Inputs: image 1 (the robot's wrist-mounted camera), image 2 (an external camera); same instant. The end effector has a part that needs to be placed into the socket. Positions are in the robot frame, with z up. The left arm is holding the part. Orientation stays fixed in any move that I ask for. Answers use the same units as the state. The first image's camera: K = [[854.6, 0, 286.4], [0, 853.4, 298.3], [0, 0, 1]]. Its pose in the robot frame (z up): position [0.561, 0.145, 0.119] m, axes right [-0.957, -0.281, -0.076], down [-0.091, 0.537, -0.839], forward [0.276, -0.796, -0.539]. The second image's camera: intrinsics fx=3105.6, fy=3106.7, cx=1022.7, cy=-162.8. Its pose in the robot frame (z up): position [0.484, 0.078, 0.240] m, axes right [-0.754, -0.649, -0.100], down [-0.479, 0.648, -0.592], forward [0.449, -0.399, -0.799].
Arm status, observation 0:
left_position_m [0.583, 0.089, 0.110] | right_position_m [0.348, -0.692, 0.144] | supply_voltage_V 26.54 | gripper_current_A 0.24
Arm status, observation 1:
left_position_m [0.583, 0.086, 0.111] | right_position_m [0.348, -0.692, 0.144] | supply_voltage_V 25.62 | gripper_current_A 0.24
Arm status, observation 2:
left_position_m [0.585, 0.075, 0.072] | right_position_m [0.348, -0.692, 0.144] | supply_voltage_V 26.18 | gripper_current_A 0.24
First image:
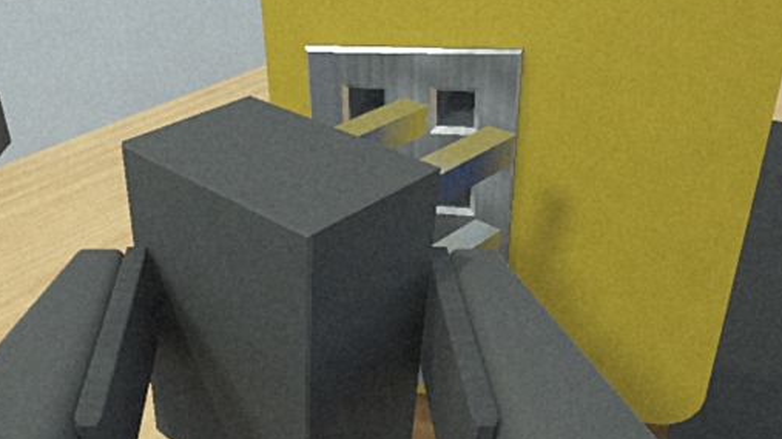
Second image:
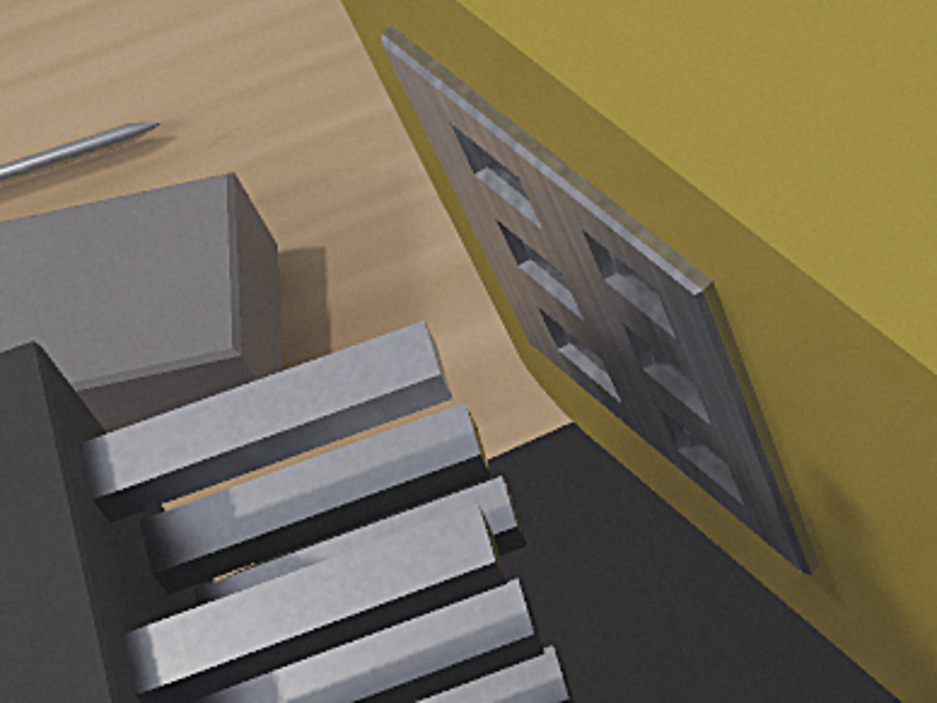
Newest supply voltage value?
26.18 V

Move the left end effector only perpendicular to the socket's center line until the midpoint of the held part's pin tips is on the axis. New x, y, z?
[0.592, 0.075, 0.069]

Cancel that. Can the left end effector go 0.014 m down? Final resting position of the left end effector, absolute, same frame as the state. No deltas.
[0.585, 0.075, 0.058]

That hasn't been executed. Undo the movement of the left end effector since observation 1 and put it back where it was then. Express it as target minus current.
[-0.002, 0.011, 0.039]
